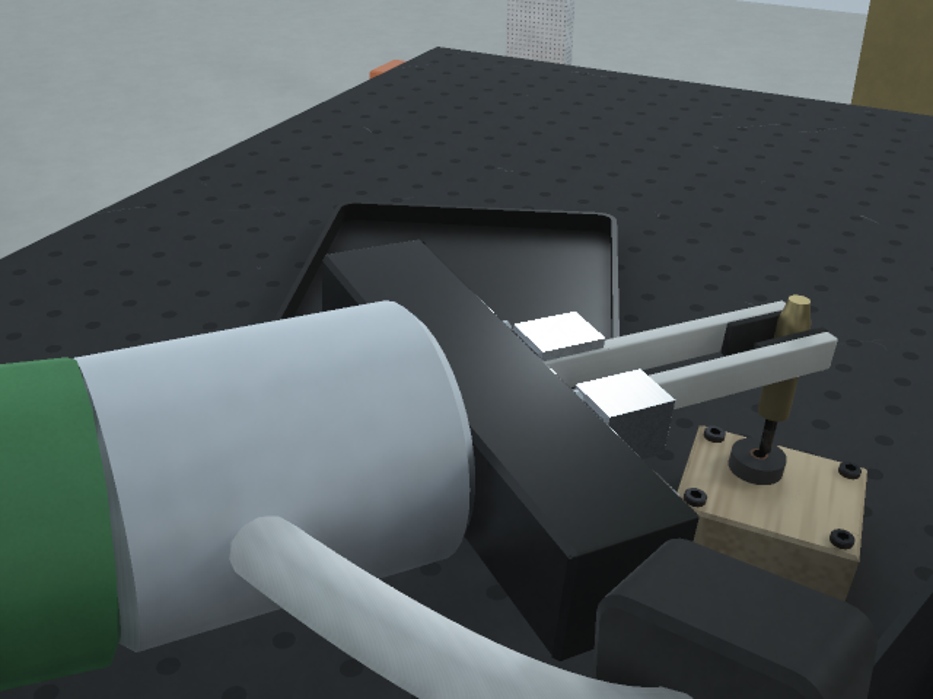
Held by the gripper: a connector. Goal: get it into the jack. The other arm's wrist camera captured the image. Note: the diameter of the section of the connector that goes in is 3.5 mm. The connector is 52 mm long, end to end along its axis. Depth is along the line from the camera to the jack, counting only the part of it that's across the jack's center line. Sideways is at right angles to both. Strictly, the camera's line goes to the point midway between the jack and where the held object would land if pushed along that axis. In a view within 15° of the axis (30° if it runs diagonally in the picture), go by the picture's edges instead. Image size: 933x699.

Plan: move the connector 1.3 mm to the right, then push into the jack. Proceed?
Not yet. That move goes the wrong way. Swing the connector's tail end 2 deg toward the viewer, pivoting on its leading end. Shift the connector 1.3 mm to the left. Then push it straight in.
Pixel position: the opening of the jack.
(759, 454)
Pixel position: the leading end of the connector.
(764, 451)
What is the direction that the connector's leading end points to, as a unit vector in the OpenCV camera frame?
[-0.06, 0.87, 0.49]
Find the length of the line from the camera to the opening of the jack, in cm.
34.2 cm
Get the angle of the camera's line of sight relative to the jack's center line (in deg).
55 deg
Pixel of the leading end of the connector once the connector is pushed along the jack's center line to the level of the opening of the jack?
(763, 455)
